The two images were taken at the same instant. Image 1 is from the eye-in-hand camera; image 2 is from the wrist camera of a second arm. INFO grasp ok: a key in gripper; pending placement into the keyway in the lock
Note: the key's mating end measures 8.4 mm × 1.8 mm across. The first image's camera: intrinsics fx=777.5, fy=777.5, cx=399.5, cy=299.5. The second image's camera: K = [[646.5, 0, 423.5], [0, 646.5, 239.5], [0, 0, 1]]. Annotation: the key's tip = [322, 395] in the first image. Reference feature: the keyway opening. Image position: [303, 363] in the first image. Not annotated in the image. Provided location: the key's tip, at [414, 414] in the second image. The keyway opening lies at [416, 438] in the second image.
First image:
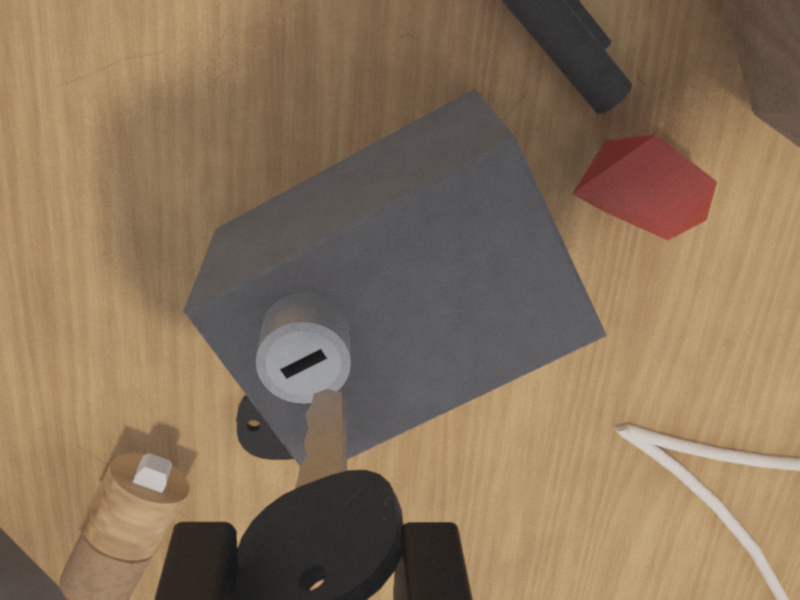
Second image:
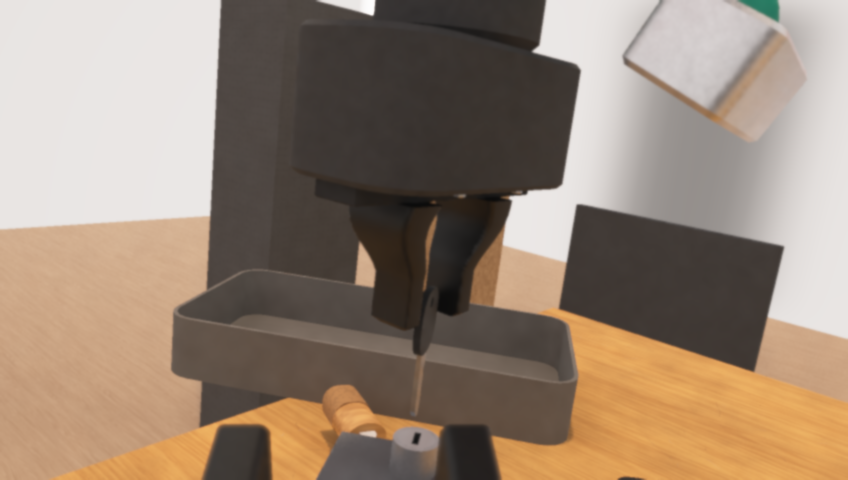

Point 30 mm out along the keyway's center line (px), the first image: [296, 460]
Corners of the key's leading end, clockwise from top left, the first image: [313, 393], [326, 388], [330, 396], [318, 401]
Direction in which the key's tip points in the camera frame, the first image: [-0.07, -0.44, 0.90]
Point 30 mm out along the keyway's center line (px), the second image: [425, 365]
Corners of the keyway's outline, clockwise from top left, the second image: [414, 432], [421, 433], [418, 445], [411, 443]
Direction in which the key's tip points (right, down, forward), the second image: [-0.12, 0.97, 0.21]
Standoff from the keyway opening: 11.5 mm
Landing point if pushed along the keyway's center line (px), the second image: [410, 442]
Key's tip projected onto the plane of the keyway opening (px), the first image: [323, 362]
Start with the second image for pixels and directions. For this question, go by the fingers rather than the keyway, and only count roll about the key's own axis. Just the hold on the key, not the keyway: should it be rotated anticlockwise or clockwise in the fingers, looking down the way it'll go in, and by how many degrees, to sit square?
Clockwise, 26°
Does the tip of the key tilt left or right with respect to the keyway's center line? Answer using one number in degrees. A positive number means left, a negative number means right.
0
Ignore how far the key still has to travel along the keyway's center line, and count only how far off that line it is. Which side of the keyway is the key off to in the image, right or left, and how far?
Left, 2.0 mm
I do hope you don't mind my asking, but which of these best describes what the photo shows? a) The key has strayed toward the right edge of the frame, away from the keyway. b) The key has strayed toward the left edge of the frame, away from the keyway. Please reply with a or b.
b
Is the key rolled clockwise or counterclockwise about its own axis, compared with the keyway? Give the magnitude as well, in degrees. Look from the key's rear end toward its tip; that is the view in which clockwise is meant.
Clockwise, 6 deg
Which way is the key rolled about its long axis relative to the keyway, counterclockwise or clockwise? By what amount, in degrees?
Clockwise, 6 deg
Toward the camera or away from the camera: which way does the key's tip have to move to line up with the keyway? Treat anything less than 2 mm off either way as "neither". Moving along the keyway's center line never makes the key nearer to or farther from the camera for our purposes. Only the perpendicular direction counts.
Away
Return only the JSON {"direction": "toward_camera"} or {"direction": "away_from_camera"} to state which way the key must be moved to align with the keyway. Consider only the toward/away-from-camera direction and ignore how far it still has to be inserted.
{"direction": "away_from_camera"}
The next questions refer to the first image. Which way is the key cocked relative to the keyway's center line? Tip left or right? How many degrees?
0 deg
